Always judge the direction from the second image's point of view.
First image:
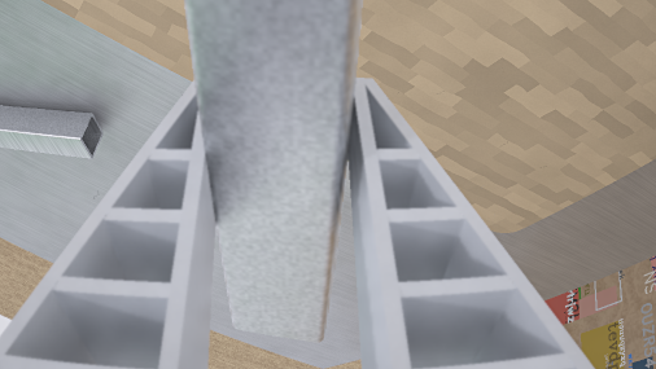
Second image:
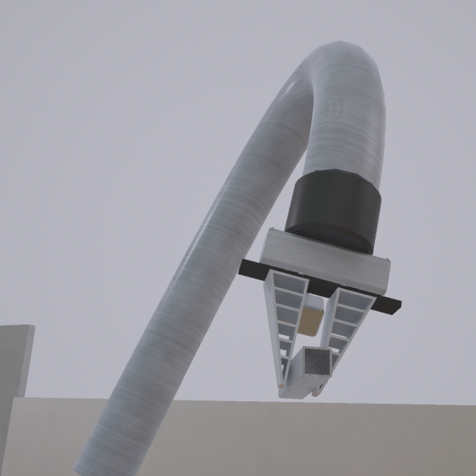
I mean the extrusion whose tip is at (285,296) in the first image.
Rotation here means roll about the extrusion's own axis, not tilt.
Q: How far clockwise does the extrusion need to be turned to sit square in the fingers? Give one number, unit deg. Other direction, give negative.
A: 11
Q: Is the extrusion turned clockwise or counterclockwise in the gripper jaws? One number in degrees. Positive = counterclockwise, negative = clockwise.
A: 11
